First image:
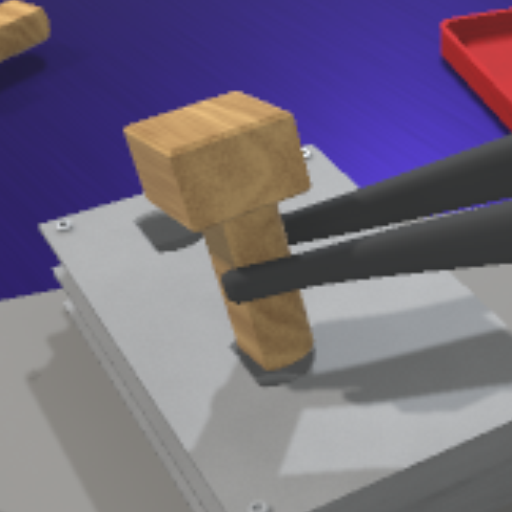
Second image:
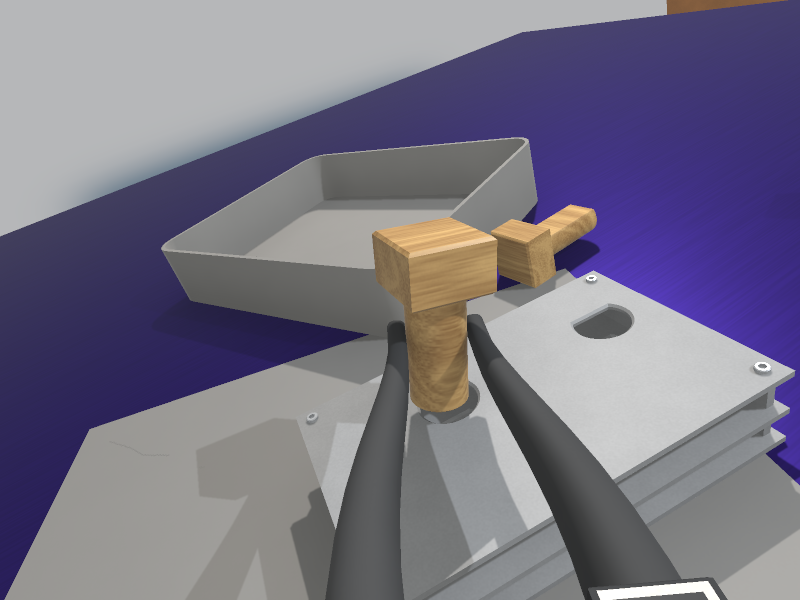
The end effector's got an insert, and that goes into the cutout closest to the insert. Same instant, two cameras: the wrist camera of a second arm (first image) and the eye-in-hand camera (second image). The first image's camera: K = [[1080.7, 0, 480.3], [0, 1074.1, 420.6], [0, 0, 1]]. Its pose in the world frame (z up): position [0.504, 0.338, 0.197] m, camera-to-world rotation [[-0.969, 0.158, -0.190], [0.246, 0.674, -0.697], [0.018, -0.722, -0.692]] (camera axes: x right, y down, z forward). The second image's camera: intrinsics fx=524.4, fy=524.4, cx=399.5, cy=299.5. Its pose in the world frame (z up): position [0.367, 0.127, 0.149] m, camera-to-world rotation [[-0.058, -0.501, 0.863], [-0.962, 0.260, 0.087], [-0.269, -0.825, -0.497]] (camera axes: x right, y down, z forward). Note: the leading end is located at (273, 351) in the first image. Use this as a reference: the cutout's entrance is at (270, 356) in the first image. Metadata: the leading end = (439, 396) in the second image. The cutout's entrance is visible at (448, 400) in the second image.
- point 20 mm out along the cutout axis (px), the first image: (259, 289)
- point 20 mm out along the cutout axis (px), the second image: (434, 354)
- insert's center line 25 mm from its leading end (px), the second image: (436, 329)
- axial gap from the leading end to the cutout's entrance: 3.4 mm
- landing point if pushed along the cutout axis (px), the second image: (441, 403)
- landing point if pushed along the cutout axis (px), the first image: (275, 362)
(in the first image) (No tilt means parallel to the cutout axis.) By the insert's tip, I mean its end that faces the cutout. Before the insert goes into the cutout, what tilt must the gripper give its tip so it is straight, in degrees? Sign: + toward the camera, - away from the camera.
-12°
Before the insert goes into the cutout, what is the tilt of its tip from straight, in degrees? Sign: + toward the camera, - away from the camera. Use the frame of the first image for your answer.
+12°
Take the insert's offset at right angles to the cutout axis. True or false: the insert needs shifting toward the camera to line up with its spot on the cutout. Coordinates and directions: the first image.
False
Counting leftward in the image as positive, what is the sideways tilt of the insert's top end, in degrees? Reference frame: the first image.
7°
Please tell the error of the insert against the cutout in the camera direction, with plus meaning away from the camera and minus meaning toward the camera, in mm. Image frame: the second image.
-0.8 mm
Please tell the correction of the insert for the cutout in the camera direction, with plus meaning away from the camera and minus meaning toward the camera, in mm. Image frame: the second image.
+0.8 mm
